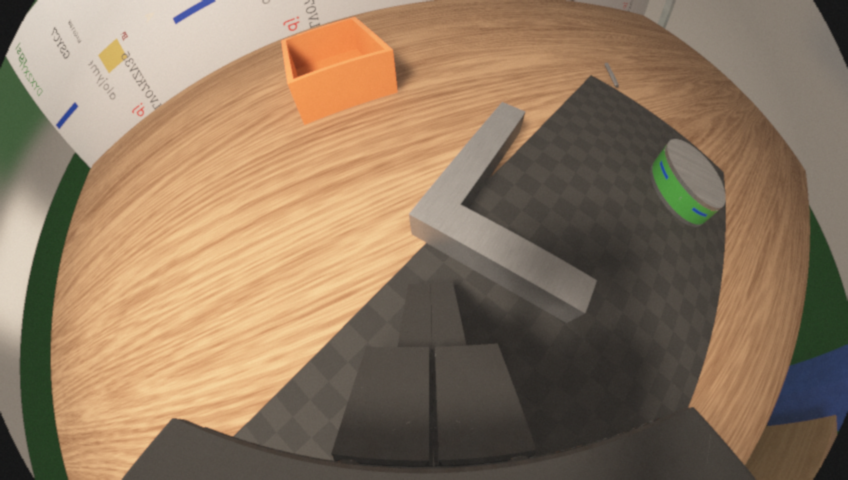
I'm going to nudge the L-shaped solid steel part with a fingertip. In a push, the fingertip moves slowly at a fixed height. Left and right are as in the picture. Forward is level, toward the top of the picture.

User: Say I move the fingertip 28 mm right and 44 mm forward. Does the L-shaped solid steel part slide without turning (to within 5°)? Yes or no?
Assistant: Yes

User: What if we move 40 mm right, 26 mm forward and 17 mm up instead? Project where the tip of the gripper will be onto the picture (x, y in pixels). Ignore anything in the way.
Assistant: [499, 242]
